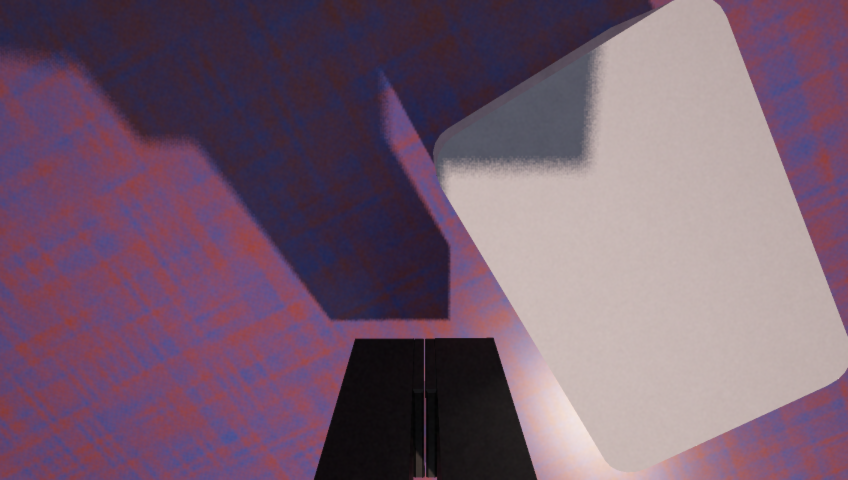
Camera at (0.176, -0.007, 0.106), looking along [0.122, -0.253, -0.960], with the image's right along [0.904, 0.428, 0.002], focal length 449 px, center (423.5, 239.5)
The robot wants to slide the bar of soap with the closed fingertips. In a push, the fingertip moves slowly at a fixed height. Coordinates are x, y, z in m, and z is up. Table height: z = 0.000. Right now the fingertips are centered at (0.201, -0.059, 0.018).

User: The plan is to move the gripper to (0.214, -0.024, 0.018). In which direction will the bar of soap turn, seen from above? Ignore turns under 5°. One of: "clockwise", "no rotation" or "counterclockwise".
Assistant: clockwise

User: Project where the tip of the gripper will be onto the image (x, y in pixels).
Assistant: (550, 265)

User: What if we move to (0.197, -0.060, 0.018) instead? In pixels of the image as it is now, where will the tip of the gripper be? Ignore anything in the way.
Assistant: (409, 371)
